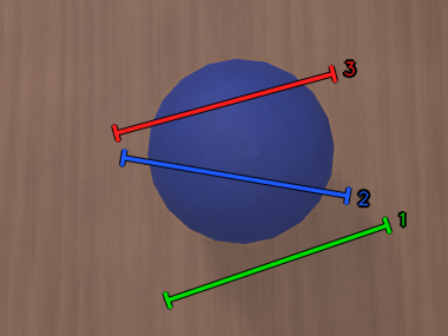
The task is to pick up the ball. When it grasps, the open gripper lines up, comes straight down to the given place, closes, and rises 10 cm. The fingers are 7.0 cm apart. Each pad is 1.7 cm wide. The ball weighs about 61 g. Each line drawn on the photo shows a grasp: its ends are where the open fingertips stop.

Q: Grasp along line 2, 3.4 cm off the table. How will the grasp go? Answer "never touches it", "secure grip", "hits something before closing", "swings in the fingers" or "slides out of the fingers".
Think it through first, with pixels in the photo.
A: Open fingertips: [123, 157] and [347, 195]
Way in: clear.
The fingers overlap it by 2.4 cm from their tips.
Width at the pads: 5.5 cm
Once gripped, the pads press on it about 10° from head-on.
Weight: about 61 g
Center of mass: [239, 150], 0.8 cm horizontally from the middle of where it's gripped
The pads can hold that.
Answer: secure grip
